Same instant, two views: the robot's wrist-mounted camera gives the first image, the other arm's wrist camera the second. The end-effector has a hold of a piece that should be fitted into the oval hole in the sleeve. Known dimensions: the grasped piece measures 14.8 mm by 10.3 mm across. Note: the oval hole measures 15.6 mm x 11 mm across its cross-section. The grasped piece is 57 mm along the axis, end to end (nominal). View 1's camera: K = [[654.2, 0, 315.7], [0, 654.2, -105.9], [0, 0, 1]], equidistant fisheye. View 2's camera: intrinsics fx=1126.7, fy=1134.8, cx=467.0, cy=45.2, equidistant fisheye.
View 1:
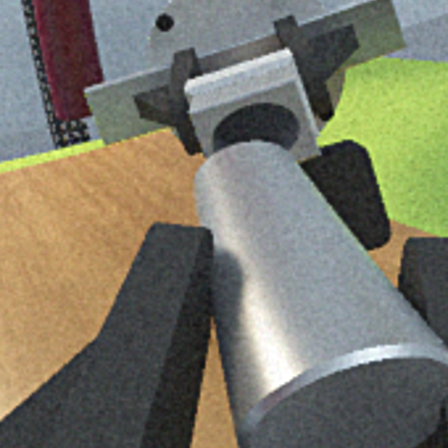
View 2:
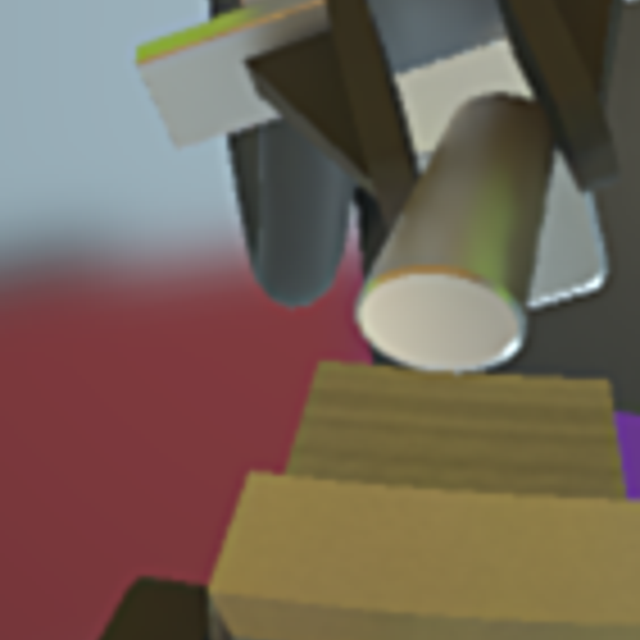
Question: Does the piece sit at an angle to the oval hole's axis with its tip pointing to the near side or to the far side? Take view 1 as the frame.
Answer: far side
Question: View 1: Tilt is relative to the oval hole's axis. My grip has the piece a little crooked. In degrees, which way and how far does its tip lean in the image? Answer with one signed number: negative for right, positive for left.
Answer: 6°
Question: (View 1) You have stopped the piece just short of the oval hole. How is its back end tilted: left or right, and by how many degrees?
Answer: Right, 6°
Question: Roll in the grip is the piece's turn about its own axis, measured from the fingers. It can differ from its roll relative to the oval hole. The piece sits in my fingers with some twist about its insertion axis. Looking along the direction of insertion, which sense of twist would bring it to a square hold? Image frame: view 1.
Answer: Clockwise
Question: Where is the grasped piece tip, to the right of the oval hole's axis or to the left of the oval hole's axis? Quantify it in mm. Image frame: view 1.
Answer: 2.5 mm left
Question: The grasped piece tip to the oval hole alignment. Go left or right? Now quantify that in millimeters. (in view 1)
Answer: 2.5 mm right
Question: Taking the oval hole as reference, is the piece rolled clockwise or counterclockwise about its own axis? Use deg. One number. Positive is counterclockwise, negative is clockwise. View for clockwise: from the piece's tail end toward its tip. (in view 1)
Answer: -1
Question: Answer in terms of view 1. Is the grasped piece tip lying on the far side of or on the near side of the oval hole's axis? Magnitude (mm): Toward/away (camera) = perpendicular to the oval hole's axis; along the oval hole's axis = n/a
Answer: 0.4 mm to the far side
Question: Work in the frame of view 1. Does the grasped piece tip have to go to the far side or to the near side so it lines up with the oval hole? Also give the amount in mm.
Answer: 0.4 mm to the near side
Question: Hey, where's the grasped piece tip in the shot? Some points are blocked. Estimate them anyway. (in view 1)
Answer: (244, 176)
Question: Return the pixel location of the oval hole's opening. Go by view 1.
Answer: (255, 135)
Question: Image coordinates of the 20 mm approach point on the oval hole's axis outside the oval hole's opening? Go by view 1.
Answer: (261, 171)
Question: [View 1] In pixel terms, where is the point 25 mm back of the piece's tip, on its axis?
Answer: (272, 242)
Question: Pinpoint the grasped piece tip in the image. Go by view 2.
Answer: (438, 322)
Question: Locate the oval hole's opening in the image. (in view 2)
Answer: (457, 459)
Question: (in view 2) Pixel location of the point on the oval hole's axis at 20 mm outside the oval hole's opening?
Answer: (467, 326)
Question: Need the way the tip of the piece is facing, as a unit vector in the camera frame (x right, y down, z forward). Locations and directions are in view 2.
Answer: [-0.13, 0.22, -0.97]
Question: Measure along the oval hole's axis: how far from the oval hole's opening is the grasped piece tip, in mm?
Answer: 20.8 mm
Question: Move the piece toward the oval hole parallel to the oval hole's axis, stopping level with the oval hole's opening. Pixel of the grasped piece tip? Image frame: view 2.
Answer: (421, 459)
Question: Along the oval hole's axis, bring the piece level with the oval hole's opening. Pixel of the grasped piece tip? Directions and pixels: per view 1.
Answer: (241, 138)
